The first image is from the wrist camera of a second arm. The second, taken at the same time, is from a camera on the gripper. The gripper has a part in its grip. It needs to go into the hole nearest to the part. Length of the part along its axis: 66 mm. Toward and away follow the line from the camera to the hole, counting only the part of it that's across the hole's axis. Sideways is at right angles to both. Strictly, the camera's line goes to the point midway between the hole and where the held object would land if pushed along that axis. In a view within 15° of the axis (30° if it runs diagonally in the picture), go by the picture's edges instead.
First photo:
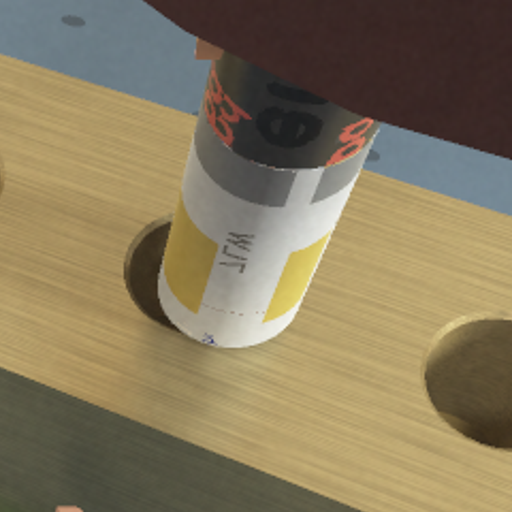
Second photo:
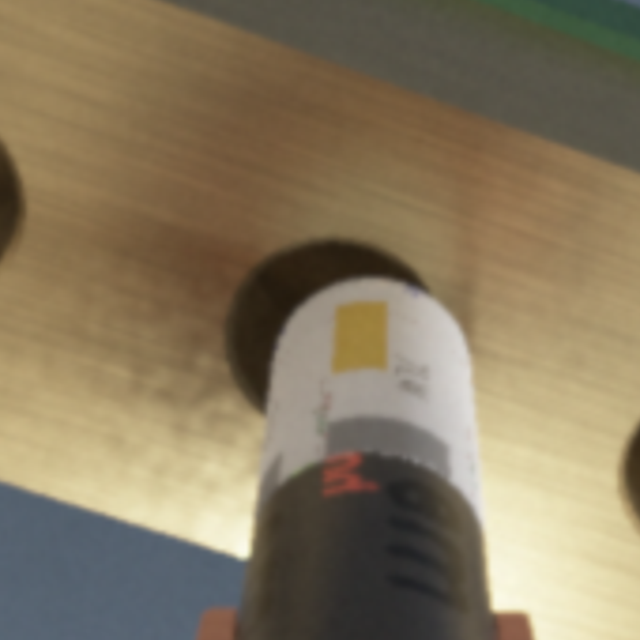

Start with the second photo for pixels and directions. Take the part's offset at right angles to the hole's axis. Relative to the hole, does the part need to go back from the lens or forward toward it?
Forward toward the lens, 3 mm.
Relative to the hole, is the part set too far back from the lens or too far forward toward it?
Too far back from the lens, 3 mm.
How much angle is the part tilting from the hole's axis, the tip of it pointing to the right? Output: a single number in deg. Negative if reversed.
1
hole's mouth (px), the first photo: (200, 271)
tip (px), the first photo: (228, 289)
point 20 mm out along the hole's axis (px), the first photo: (230, 177)
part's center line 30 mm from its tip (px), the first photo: (278, 142)
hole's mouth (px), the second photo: (332, 341)
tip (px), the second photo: (371, 370)
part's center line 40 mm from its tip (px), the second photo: (367, 580)
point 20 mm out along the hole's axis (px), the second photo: (328, 431)
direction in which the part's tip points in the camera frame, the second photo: [0.02, -0.51, 0.86]
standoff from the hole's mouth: 0 mm
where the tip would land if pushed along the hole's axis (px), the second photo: (371, 369)
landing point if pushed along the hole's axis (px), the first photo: (227, 290)
